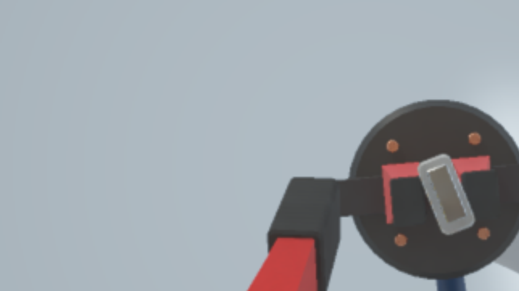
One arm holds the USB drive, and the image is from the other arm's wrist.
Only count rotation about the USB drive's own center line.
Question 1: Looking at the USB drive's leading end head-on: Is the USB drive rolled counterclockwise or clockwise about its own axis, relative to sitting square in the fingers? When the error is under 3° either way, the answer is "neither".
counterclockwise

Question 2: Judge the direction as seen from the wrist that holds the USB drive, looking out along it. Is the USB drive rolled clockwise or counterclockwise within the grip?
clockwise
